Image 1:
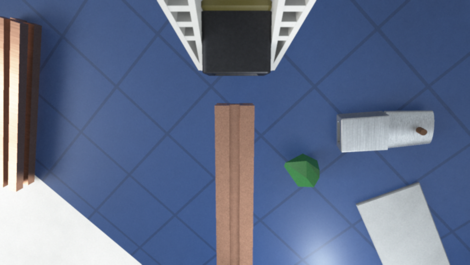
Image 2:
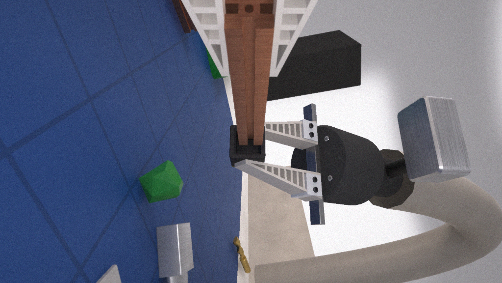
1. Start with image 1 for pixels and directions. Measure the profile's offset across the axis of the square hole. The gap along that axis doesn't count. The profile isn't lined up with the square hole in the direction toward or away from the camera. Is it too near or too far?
Too near
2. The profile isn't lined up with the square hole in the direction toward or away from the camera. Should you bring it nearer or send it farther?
Farther
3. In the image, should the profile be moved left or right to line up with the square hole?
Right
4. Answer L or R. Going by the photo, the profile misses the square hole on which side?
L
